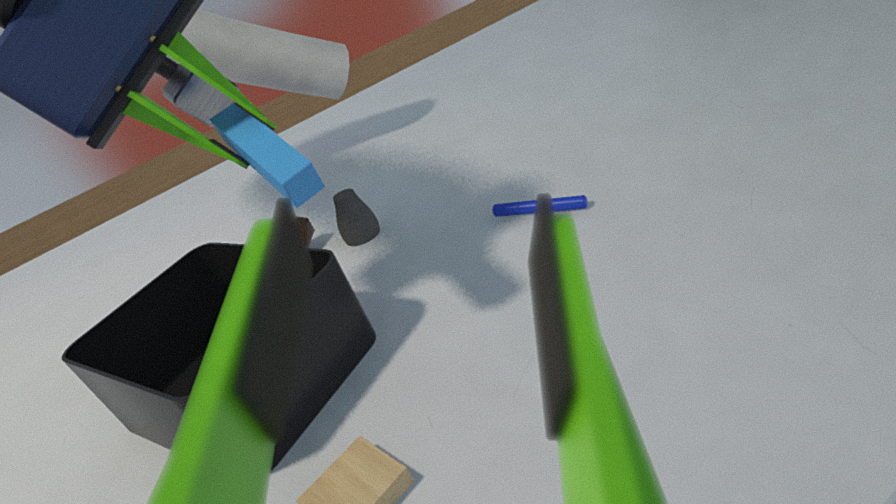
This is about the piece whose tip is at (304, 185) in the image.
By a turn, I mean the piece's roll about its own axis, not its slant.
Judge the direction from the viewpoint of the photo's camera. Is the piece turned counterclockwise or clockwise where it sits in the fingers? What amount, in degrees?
Clockwise, 22°
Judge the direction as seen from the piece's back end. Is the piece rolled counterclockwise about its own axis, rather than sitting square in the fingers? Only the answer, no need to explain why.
Yes
